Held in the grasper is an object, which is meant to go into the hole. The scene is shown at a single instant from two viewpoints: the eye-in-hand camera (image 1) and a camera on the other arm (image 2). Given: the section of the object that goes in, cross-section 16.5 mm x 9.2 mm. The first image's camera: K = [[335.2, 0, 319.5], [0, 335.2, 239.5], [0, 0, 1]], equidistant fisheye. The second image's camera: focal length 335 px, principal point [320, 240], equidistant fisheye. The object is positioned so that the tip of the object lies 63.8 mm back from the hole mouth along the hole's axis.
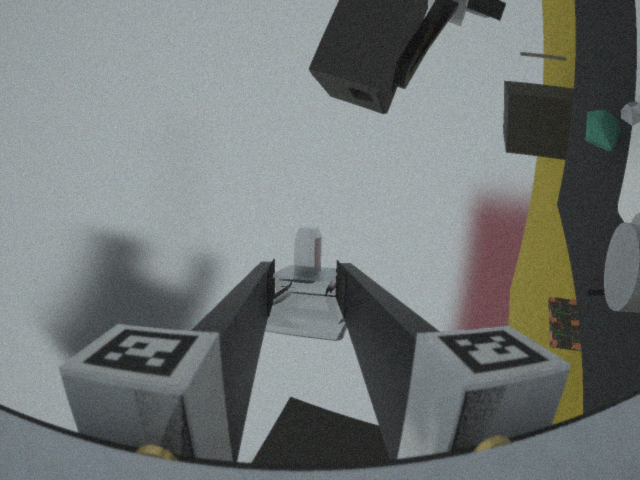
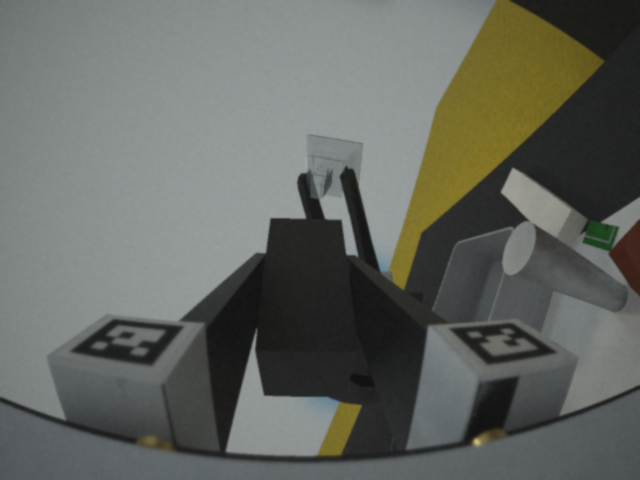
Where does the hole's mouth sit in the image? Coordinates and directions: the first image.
[361, 96]
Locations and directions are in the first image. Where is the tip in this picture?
[308, 227]
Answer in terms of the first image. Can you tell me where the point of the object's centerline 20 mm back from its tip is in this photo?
[307, 271]
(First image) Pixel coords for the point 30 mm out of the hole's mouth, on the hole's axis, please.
[337, 157]
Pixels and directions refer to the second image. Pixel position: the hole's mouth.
[317, 254]
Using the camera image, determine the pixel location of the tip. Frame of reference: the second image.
[315, 190]
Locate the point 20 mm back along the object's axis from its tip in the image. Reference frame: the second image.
[324, 177]
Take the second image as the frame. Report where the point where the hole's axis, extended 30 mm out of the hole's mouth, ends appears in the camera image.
[316, 218]
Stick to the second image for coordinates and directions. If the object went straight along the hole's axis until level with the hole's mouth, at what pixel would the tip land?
[317, 258]
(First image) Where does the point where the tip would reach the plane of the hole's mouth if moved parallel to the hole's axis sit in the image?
[361, 94]
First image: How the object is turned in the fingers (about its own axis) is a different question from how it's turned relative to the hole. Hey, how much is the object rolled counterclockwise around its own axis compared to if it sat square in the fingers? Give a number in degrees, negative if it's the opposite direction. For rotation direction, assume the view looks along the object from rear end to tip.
17.3
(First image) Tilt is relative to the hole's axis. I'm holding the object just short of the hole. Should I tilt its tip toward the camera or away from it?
Toward the camera.
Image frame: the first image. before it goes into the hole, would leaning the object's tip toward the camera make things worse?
no
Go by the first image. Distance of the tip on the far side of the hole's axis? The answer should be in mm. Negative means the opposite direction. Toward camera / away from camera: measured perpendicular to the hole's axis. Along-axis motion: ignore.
-2.5
